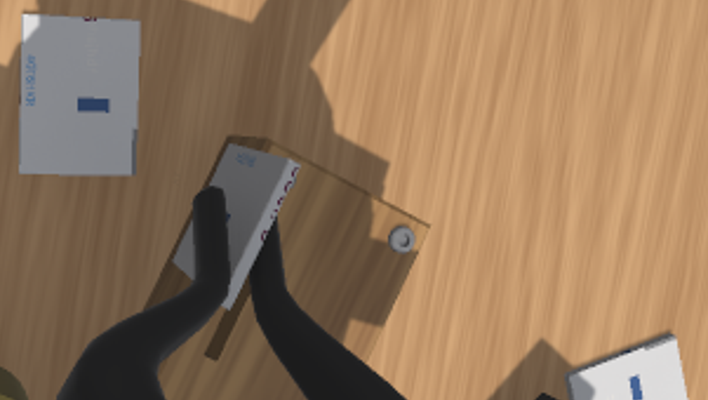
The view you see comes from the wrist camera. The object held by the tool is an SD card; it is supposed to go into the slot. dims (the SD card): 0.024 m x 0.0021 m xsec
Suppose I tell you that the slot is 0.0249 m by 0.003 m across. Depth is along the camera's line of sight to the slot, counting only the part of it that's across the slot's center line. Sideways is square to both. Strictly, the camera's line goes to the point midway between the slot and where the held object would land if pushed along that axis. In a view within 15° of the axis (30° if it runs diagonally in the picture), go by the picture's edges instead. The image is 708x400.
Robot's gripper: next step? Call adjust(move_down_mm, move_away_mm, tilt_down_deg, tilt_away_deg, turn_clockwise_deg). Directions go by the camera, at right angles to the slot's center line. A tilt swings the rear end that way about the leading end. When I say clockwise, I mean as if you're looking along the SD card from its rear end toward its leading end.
adjust(12.9, 14.4, -3, 1, 1)

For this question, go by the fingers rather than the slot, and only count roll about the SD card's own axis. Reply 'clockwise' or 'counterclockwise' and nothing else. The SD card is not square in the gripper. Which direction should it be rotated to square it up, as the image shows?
counterclockwise

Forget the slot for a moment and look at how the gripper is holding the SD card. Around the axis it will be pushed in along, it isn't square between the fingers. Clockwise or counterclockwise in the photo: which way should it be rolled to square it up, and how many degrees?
counterclockwise, 9 degrees

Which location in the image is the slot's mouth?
(239, 298)

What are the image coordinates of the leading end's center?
(205, 204)

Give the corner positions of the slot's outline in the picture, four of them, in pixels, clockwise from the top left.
(261, 235), (274, 241), (217, 361), (203, 355)

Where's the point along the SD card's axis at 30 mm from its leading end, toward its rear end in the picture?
(255, 232)

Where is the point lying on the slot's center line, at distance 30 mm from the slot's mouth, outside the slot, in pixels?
(303, 338)

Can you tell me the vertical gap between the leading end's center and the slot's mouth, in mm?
0.8 mm

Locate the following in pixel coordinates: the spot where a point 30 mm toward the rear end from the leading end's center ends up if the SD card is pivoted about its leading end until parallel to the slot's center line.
(264, 224)

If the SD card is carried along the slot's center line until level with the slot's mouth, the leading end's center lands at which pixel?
(204, 203)

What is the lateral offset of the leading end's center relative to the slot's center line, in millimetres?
19.3 mm
